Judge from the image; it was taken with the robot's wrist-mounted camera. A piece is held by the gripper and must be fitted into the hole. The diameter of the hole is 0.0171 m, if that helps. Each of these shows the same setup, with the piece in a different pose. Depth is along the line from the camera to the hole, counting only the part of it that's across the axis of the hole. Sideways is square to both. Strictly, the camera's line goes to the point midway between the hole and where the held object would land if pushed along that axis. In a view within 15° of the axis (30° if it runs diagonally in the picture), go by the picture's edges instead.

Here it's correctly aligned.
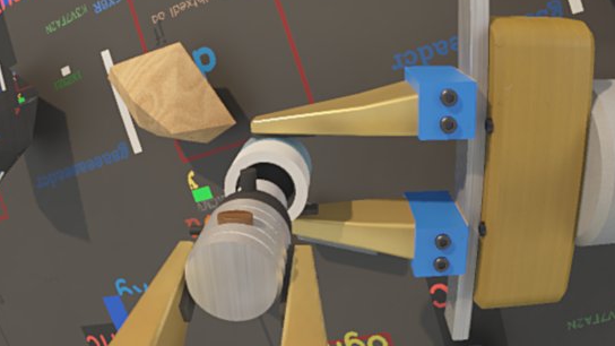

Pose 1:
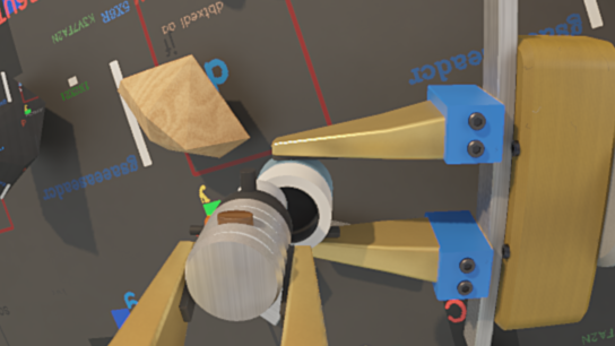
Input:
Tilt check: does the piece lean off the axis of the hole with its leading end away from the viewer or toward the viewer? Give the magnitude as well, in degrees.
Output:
0.0 deg
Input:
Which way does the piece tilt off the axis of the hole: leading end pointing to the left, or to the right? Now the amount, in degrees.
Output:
0.0 deg
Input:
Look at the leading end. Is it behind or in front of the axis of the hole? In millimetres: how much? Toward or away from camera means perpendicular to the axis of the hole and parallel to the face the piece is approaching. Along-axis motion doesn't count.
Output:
3.0 mm in front
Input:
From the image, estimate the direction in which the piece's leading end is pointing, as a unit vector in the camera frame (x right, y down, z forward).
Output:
[0.09, -0.28, 0.96]

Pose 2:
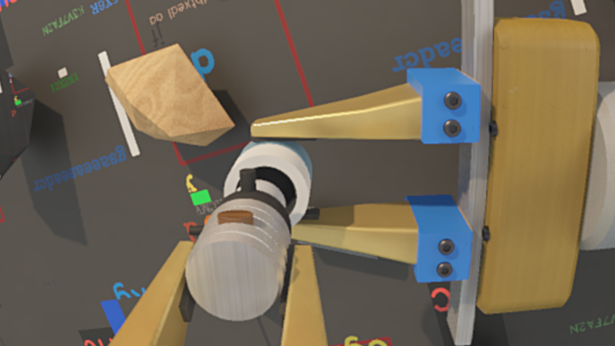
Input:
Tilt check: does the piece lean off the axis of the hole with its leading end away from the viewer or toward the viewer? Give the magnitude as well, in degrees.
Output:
0.3 deg away
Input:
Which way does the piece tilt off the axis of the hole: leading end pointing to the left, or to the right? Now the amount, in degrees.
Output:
0.3 deg left
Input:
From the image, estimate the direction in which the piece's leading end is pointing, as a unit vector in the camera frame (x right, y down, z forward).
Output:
[0.08, -0.27, 0.96]

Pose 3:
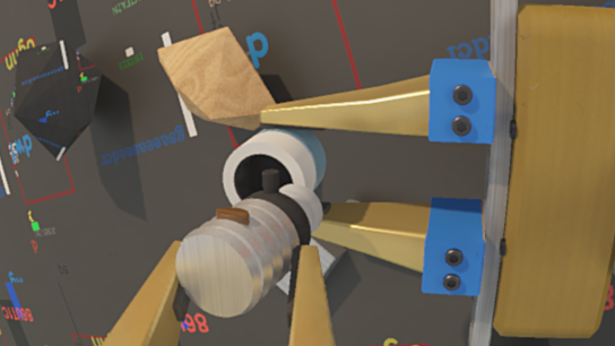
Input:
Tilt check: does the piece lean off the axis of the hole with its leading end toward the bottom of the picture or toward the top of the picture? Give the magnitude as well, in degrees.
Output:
2.3 deg down
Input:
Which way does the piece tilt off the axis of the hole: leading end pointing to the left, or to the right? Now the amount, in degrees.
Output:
7.2 deg right
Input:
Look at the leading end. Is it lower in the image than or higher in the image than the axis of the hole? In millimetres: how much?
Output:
5.2 mm lower
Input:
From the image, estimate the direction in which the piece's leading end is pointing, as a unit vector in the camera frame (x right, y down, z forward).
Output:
[0.42, -0.23, 0.88]

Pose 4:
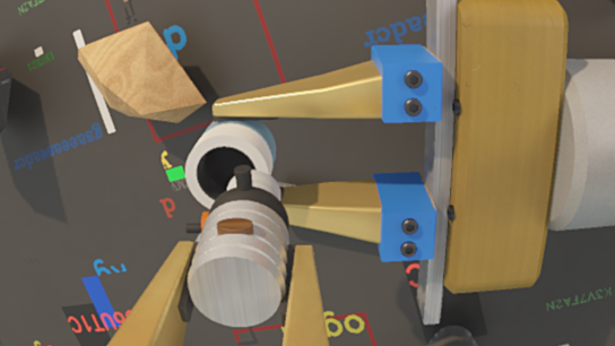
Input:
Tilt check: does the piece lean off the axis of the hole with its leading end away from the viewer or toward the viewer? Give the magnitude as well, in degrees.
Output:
4.0 deg toward
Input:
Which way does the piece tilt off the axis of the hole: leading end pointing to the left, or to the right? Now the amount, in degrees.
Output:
3.6 deg left
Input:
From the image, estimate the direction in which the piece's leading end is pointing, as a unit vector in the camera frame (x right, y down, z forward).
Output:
[0.03, -0.41, 0.91]

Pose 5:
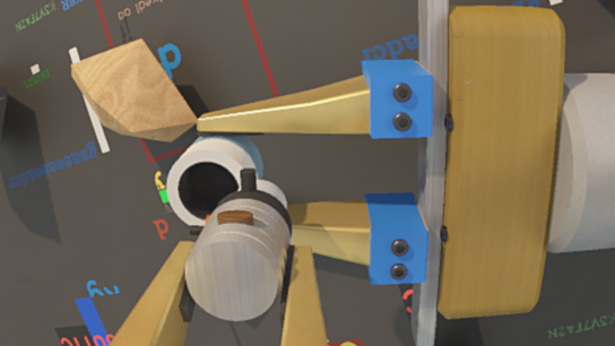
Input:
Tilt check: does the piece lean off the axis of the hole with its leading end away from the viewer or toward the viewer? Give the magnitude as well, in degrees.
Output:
0.0 deg
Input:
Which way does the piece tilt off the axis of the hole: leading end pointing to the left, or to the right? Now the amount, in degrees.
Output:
0.0 deg
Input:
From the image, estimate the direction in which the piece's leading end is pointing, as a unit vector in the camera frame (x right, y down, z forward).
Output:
[0.09, -0.28, 0.96]

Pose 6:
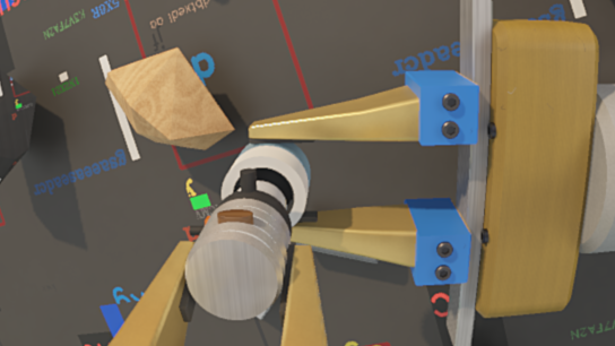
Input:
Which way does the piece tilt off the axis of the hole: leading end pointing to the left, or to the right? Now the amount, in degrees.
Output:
0.3 deg left
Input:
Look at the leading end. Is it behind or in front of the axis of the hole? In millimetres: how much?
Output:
0.1 mm behind
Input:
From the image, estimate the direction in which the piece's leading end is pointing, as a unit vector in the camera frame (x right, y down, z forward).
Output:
[0.08, -0.26, 0.96]

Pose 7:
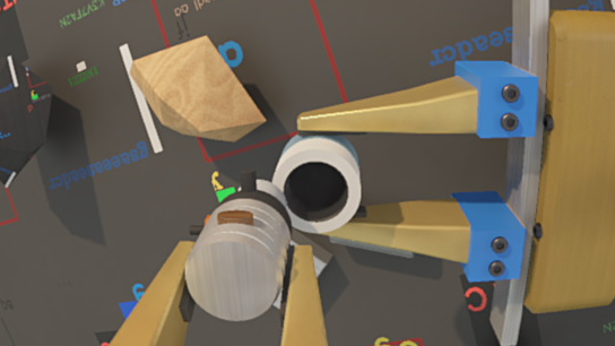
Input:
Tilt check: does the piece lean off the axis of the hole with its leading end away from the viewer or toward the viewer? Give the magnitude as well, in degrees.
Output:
0.0 deg
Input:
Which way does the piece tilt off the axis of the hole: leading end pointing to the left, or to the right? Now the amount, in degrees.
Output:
0.0 deg
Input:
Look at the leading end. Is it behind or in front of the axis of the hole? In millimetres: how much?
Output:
7.2 mm behind
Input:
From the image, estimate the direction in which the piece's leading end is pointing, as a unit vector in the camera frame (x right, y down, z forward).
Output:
[0.09, -0.28, 0.96]
